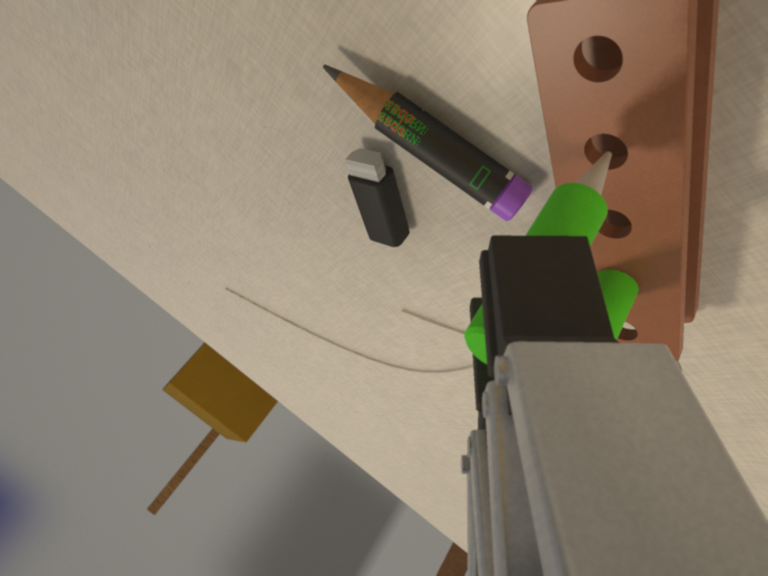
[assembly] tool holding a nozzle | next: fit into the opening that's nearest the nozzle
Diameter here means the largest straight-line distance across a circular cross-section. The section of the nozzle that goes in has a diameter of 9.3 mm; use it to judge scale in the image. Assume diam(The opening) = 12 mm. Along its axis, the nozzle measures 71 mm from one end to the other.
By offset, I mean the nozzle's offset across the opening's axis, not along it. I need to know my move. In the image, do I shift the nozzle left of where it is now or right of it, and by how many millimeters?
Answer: Left of it, 0.9 mm
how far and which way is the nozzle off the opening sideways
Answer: 0.9 mm right
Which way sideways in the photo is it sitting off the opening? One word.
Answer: right
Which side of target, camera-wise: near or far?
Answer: Near.
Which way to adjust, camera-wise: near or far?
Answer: Far.
